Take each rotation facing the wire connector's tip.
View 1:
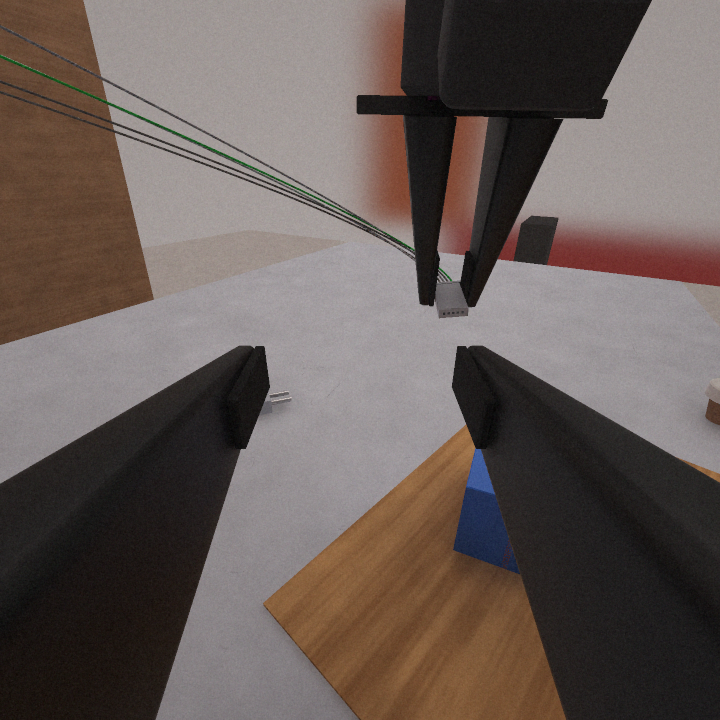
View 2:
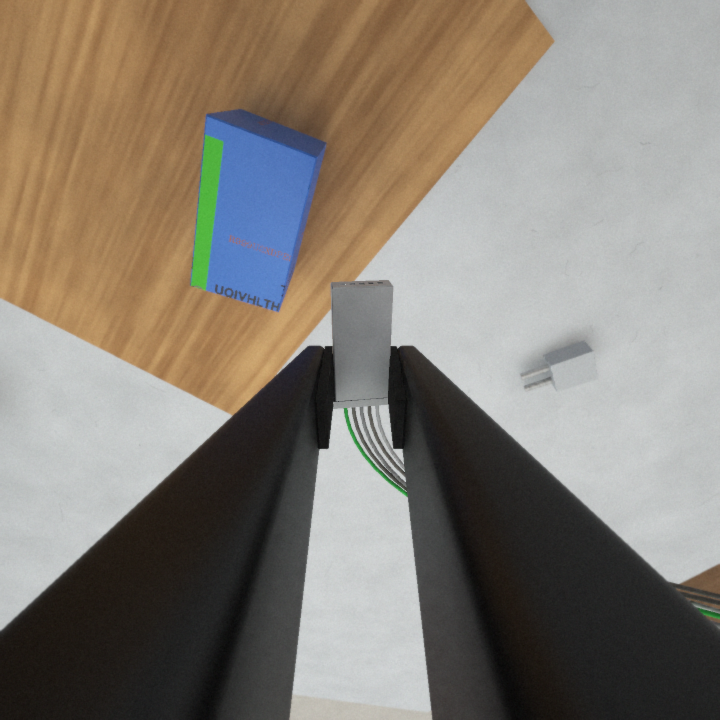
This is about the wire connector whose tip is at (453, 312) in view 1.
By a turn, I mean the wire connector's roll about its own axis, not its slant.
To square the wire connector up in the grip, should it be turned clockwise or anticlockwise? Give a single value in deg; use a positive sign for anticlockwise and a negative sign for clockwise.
-8

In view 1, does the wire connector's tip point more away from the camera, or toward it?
Toward
